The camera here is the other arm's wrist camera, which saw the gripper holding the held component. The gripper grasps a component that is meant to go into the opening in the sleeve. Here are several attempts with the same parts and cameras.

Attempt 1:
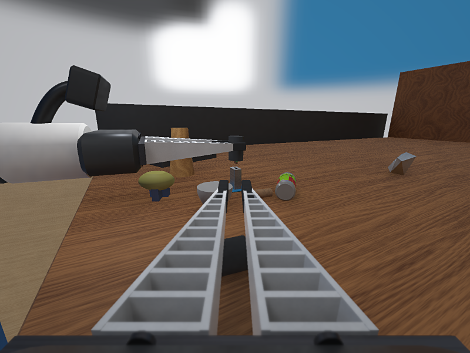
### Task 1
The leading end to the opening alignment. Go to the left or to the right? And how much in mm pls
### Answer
0 mm
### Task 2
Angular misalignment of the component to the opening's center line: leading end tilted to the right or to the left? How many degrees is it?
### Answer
0.0°
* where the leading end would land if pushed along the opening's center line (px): [235, 168]
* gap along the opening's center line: 7 mm

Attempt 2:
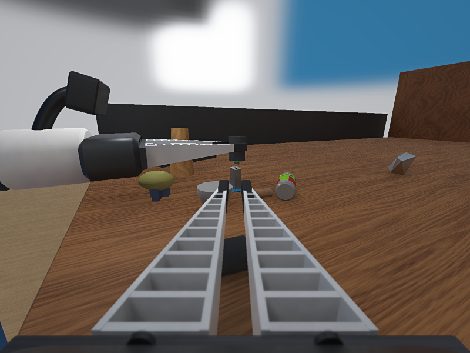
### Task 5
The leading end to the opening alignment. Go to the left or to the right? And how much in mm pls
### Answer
1 mm left
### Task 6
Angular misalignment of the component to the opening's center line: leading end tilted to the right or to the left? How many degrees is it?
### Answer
0.9° right
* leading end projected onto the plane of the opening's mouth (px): [236, 168]
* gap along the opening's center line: 6 mm

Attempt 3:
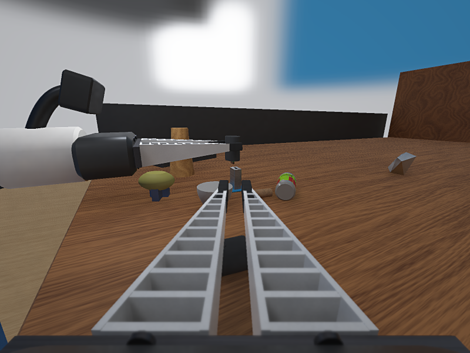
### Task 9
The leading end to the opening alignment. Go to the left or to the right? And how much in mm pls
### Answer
5 mm right
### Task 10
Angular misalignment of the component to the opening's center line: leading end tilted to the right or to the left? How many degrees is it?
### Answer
0.0°
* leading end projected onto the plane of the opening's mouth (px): [232, 168]
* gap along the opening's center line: 7 mm

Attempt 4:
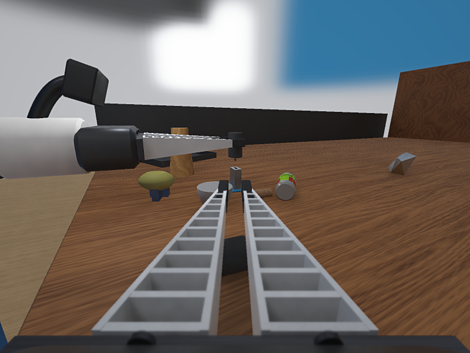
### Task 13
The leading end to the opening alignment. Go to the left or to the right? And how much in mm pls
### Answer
1 mm right
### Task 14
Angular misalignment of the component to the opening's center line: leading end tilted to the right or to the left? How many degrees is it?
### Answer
0.0°
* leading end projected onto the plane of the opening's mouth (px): [235, 168]
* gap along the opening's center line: 11 mm

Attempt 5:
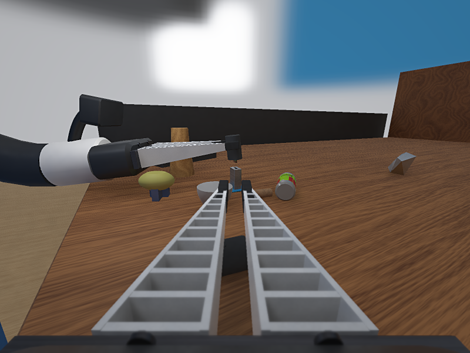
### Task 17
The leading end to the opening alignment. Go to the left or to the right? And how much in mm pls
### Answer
1 mm right
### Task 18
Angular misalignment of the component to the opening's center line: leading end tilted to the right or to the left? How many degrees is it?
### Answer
6.7° right
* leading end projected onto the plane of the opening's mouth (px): [235, 167]
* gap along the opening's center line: 8 mm

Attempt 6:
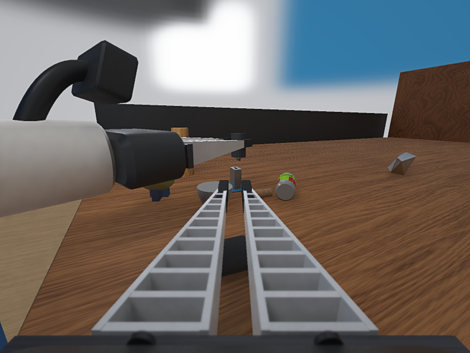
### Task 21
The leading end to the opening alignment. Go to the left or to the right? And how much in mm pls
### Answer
4 mm left
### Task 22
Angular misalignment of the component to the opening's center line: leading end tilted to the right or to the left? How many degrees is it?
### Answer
0.7° right
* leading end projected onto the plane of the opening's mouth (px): [238, 167]
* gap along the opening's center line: 10 mm

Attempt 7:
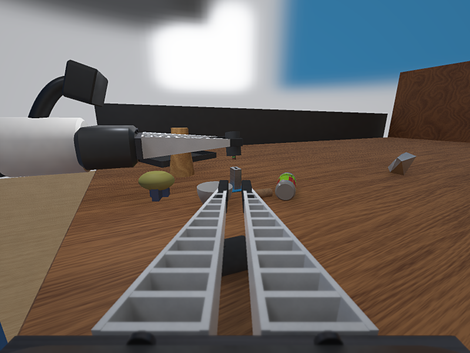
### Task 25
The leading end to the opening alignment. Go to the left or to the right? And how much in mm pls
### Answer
2 mm right
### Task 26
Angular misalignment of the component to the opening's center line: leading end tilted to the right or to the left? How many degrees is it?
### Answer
4.5° right
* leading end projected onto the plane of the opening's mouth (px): [234, 168]
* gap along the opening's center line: 12 mm

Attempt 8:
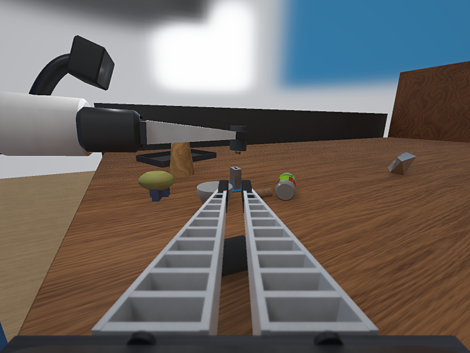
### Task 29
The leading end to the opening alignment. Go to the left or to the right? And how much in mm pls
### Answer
3 mm left
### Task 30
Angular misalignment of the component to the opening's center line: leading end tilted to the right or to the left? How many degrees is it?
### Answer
1.4° left
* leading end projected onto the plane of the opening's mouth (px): [237, 168]
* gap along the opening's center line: 20 mm
